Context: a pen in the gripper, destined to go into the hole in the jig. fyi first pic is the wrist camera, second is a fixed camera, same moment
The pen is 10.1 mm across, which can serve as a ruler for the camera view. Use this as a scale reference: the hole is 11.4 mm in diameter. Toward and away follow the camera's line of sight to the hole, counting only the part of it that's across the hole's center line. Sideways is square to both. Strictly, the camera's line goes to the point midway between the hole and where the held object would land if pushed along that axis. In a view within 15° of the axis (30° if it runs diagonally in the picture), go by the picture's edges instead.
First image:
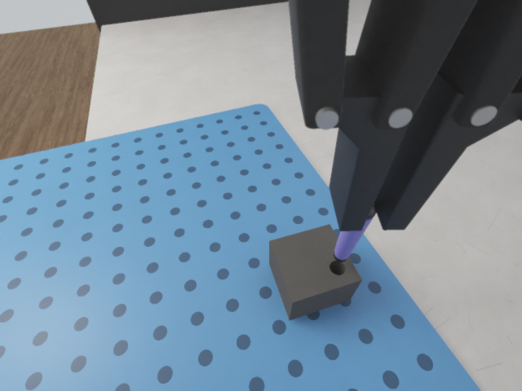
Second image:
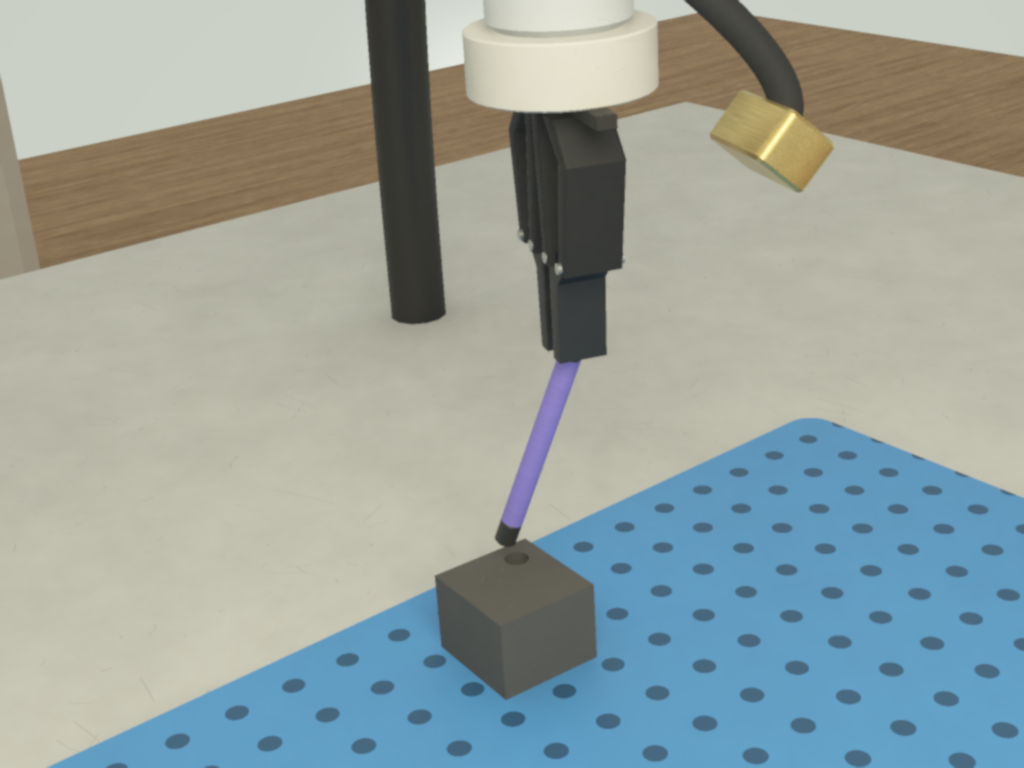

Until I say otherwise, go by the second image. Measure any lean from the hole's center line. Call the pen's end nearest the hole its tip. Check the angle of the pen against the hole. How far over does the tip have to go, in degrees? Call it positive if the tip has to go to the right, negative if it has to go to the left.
+20°

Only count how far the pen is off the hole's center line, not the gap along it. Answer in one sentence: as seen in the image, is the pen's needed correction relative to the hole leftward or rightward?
Its needed correction is rightward.

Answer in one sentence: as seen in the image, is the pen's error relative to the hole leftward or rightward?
Its error is leftward.

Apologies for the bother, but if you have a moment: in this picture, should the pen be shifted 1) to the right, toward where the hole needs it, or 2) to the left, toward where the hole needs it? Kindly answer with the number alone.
1

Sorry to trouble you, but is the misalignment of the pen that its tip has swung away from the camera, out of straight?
Yes

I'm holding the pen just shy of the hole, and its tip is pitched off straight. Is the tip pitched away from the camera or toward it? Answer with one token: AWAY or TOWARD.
AWAY
